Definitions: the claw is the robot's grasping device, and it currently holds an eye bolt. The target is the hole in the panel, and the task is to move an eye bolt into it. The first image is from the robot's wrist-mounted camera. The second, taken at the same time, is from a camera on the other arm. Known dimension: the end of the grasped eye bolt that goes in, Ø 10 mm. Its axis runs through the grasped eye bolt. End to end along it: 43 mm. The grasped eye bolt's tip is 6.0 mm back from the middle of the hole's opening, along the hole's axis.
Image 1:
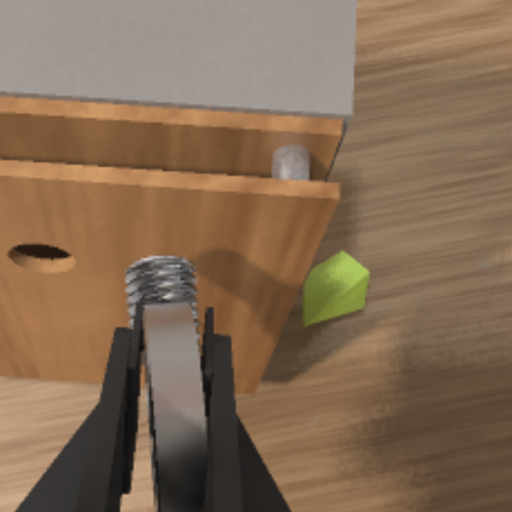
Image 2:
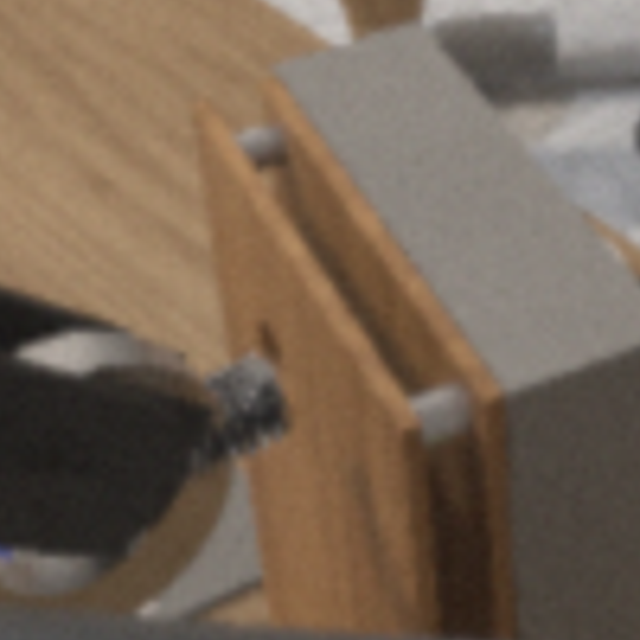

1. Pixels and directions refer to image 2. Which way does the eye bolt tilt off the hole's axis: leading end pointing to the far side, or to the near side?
Far side
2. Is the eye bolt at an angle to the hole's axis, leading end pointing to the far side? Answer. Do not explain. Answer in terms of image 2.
Yes
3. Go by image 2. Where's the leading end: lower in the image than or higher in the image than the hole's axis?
Lower
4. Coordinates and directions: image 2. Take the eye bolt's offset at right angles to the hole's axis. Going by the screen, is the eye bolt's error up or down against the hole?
The error is down on the screen.
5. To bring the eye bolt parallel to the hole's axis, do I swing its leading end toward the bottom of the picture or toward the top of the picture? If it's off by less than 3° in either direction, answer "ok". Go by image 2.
Down
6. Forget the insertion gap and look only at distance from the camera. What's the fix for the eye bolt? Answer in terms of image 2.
Move it away from the camera.
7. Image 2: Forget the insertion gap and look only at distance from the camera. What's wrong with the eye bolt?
Too close to the camera.
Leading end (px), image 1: (159, 268)
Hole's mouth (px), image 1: (41, 258)
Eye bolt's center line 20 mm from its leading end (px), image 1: (171, 410)
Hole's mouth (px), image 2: (274, 361)
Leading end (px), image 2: (272, 393)
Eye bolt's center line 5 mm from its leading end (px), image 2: (231, 414)
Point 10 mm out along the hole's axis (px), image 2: (193, 389)
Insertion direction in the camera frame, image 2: [0.91, -0.29, 0.28]
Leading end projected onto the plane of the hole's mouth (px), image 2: (324, 375)
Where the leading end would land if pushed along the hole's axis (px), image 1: (163, 227)
